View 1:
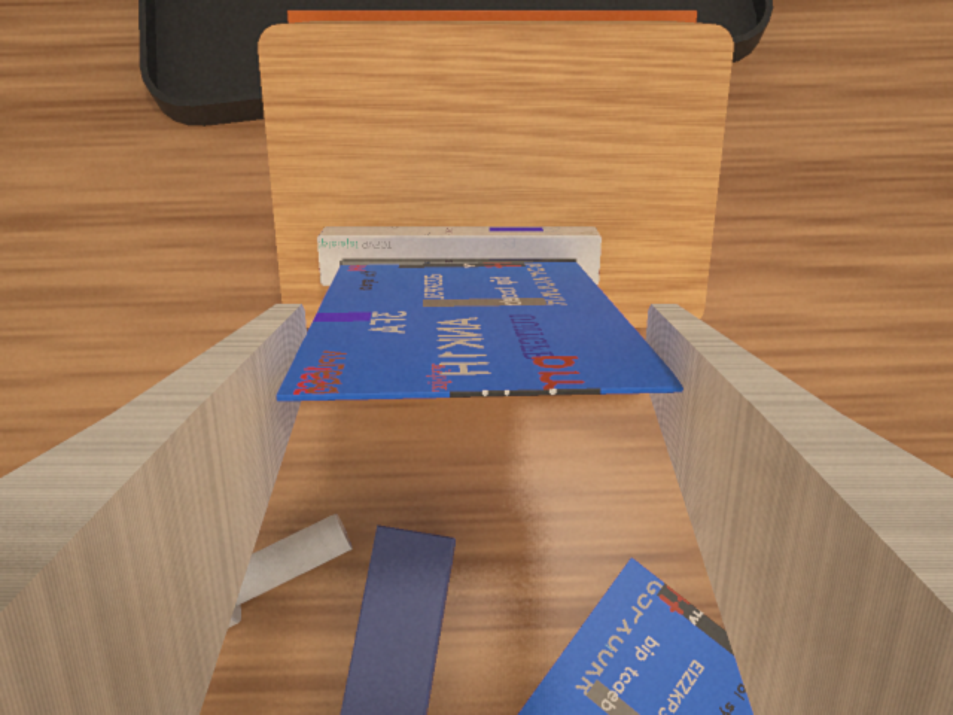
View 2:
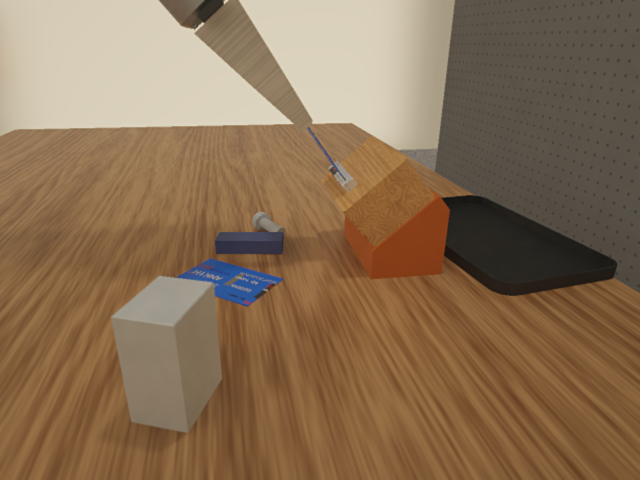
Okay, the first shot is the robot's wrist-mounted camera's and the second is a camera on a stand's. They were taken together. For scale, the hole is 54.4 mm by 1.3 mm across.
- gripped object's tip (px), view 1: [459, 265]
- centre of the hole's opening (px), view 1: [459, 261]
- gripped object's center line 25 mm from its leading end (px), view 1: [463, 289]
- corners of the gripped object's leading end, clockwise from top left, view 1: [346, 264], [570, 261], [570, 265], [346, 268]
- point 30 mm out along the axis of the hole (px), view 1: [456, 303]
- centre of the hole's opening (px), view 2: [339, 172]
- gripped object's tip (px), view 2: [337, 170]
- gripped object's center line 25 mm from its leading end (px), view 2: [323, 150]
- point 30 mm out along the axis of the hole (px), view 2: [319, 149]
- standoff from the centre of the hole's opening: 2.9 mm
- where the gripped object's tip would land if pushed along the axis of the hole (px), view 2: [339, 172]
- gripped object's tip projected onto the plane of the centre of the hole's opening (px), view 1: [459, 261]

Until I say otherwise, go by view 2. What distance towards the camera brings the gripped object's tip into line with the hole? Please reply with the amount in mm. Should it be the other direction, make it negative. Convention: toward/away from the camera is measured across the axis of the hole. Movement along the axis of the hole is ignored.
0.0

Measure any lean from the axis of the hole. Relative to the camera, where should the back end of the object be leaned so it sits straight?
Away from the camera

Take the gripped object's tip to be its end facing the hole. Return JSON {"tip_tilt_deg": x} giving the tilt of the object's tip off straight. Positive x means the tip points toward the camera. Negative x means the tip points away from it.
{"tip_tilt_deg": -3}

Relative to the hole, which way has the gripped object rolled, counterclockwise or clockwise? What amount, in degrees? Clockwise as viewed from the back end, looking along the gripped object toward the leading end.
0°

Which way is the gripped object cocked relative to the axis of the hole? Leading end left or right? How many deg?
5° left

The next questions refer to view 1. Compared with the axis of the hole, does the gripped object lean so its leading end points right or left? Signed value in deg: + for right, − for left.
-3

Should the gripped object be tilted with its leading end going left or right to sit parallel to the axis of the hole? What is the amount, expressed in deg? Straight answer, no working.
3° right

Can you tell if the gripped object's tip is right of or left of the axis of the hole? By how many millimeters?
0.0 mm
